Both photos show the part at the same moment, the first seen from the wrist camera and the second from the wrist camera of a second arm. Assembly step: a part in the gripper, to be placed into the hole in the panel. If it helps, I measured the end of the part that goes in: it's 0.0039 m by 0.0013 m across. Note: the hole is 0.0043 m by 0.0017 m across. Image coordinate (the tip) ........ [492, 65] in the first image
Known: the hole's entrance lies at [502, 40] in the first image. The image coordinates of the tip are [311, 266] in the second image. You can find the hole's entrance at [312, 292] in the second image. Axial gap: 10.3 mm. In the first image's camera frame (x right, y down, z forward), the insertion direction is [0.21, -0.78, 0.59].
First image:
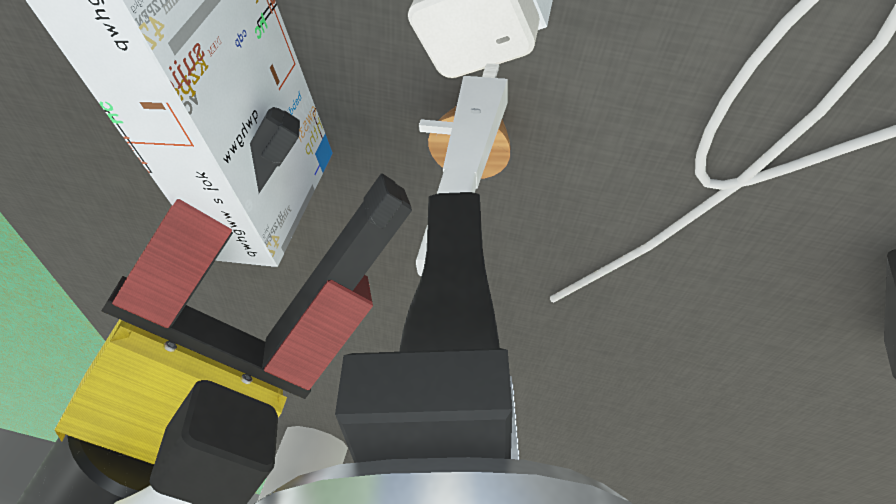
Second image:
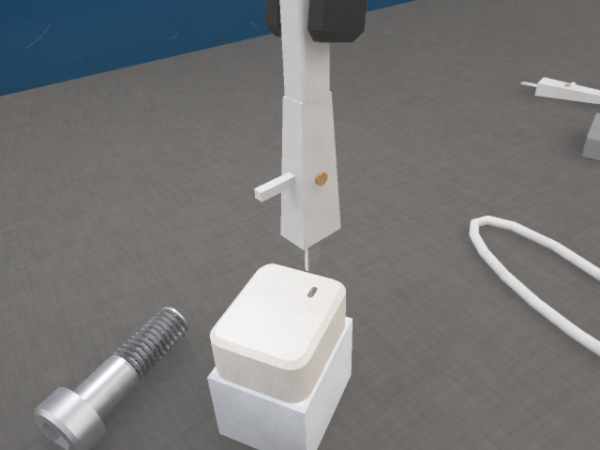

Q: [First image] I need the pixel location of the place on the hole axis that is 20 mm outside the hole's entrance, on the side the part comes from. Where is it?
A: [491, 81]
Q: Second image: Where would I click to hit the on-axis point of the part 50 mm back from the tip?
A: [306, 69]
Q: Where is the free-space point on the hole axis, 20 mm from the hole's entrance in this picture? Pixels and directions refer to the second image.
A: [310, 230]
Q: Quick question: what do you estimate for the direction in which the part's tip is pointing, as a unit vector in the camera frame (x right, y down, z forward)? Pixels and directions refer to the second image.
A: [0.04, 0.81, 0.59]
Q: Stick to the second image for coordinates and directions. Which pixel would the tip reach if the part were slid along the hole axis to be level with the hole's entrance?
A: [312, 297]
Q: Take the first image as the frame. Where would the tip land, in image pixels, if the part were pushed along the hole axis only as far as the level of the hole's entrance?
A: [498, 44]
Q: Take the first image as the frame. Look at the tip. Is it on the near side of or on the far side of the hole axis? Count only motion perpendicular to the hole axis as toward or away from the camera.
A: Far side
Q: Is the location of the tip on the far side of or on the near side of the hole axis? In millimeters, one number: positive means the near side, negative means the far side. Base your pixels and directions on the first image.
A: -2
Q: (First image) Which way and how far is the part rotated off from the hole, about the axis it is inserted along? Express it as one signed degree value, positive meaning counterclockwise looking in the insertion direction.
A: -24°
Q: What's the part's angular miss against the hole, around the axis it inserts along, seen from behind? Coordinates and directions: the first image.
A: 24 degrees clockwise
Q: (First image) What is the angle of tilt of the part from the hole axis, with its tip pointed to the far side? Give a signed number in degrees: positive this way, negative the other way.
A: -1
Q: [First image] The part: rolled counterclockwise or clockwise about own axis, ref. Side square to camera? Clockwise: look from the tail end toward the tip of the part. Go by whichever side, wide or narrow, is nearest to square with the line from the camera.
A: Counterclockwise
